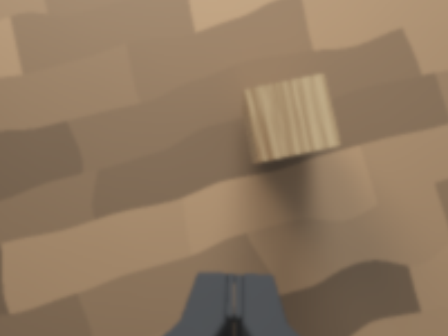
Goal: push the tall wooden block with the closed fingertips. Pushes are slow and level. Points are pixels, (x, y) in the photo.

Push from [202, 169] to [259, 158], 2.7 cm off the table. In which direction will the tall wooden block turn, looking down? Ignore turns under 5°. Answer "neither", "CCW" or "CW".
CCW
